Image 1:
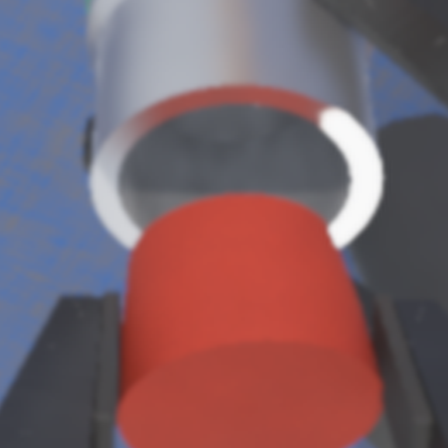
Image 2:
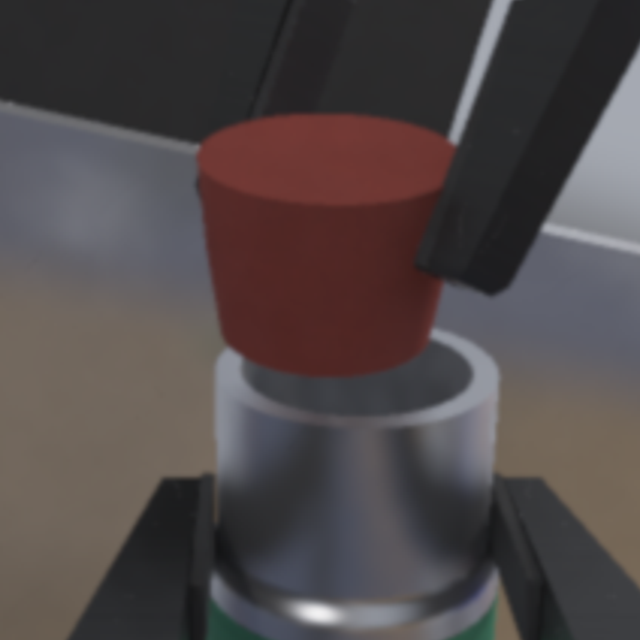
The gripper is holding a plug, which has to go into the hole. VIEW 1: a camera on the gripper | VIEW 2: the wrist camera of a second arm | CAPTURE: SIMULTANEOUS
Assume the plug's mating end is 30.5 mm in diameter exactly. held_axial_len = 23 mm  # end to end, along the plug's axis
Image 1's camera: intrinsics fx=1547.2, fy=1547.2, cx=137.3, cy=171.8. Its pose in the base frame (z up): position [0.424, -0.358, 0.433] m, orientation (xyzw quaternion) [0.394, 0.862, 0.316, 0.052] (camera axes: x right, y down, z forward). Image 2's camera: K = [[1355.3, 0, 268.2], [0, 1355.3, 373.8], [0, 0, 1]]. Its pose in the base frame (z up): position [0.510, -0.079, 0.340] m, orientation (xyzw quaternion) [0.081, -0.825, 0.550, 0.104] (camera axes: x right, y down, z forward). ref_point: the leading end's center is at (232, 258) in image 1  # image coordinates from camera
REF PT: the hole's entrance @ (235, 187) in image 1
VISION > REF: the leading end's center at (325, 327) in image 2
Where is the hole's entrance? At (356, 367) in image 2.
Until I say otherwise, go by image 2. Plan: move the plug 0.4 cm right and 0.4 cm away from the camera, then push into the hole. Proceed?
No. Tilt the plug's rear end 5° away from the camera, pivoting on its leading end. Then make that move, and slide it straight in.
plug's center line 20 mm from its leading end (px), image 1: (248, 391)
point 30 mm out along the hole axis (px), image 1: (241, 377)
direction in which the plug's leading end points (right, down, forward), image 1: [-0.06, -0.77, 0.63]
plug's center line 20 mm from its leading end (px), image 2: (330, 179)
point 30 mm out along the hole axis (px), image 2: (362, 145)
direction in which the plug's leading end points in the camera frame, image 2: [-0.01, 0.88, 0.48]
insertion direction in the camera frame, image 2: [0.00, 0.92, 0.39]
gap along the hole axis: 0.7 cm
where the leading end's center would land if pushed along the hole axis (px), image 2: (324, 379)
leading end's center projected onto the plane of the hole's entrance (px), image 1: (231, 216)
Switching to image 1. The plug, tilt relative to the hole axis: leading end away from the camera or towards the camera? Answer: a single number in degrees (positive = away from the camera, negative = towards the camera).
-4
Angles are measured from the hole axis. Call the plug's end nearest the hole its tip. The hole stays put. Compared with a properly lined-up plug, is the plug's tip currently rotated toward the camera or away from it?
The tip is rotated 4° toward the camera.
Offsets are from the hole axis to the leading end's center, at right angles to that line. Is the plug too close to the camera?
No.
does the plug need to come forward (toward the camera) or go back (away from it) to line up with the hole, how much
forward, 6 mm
